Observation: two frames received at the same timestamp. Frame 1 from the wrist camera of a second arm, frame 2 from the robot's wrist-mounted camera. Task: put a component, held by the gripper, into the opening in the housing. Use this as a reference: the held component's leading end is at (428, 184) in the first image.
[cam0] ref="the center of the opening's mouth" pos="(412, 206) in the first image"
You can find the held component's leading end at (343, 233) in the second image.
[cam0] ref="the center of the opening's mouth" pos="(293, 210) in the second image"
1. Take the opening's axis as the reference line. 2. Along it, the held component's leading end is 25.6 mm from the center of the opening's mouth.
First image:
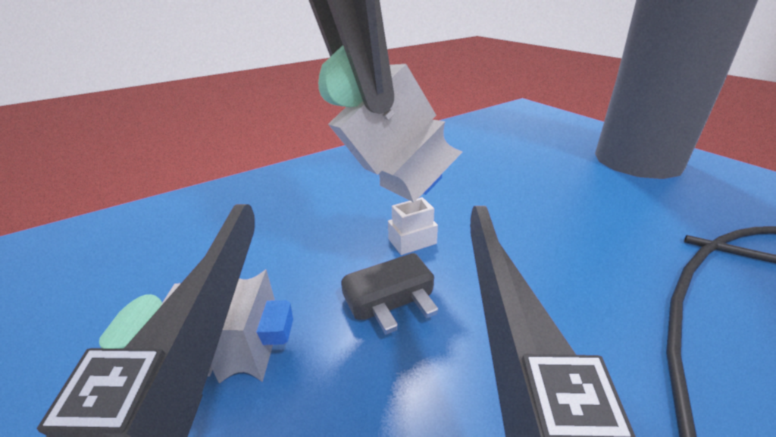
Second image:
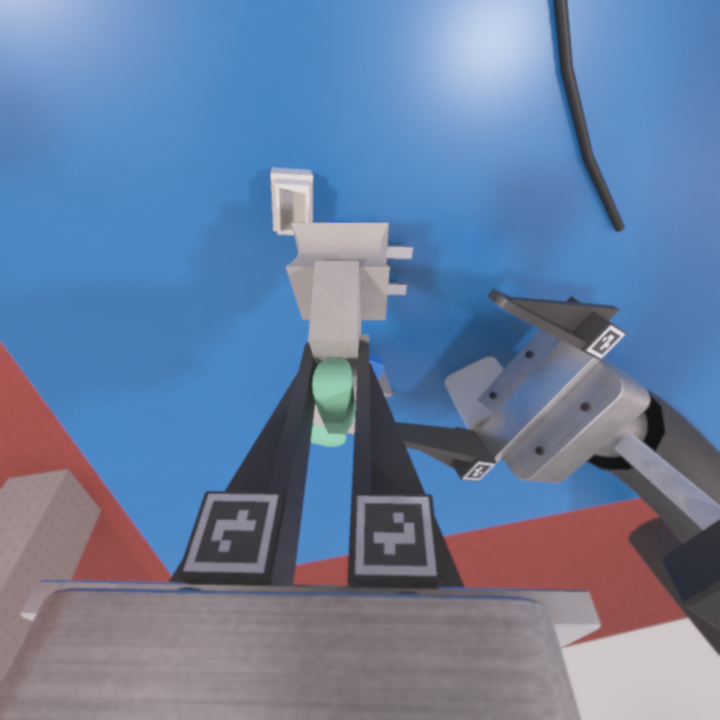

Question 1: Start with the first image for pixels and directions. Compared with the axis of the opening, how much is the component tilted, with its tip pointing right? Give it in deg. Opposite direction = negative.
30
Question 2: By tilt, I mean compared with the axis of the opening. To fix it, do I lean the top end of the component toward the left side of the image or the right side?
Right side
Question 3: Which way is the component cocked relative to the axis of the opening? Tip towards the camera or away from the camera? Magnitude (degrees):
away, 10°
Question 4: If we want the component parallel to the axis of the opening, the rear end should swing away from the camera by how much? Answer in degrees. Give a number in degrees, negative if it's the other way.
10
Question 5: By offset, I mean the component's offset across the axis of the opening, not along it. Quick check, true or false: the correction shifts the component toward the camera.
False
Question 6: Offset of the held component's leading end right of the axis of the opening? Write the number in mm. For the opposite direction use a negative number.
8.7
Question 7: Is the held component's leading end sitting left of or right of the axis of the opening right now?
right
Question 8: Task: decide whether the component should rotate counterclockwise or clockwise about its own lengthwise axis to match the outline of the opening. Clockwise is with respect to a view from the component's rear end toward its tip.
clockwise
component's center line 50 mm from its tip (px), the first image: (376, 109)
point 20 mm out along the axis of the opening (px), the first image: (413, 177)
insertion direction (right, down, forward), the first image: [0.03, 0.83, 0.56]
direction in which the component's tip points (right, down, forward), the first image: [0.54, 0.63, 0.56]
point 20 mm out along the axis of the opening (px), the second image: (294, 224)
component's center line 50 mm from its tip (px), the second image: (338, 344)
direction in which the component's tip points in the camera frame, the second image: [0.01, -0.91, 0.41]
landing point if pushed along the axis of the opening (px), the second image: (336, 215)
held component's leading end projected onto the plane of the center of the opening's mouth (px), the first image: (427, 223)
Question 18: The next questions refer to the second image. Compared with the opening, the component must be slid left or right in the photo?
Left
